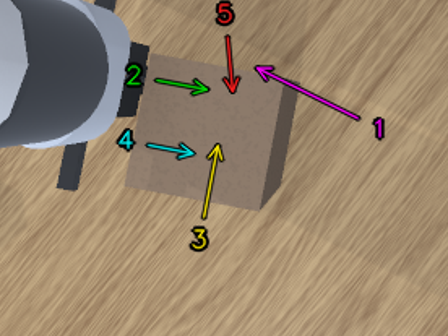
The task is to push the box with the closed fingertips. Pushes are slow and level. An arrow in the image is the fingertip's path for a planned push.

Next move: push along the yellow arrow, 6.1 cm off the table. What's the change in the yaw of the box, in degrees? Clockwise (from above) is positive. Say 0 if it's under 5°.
0

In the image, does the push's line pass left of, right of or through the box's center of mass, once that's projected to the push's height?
Through it

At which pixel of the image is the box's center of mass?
(223, 127)

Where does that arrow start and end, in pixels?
From (203, 217) to (217, 145)
